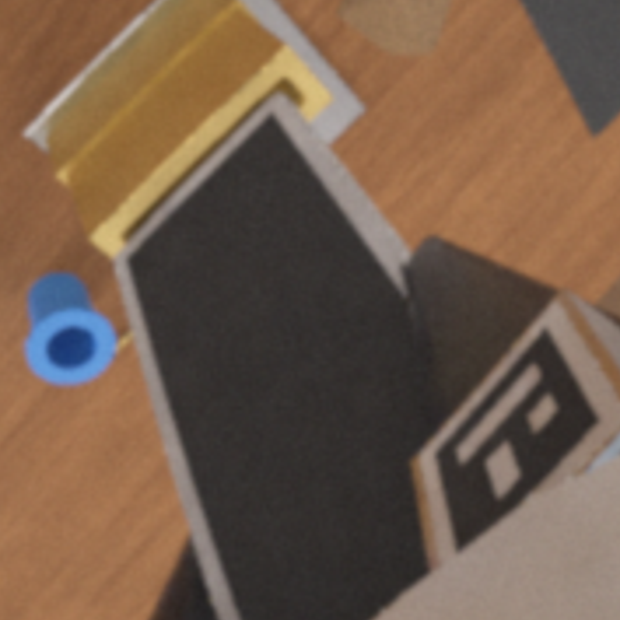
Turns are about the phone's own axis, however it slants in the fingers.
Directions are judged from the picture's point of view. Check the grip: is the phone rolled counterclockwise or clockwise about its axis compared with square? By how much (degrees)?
clockwise, 12°

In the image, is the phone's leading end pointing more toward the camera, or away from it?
away

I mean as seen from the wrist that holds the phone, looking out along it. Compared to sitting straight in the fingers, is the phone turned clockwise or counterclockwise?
clockwise

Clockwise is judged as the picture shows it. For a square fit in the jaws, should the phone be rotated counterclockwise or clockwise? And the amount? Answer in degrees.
counterclockwise, 12°

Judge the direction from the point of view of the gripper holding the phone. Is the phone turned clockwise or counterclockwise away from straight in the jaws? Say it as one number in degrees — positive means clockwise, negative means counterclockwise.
12
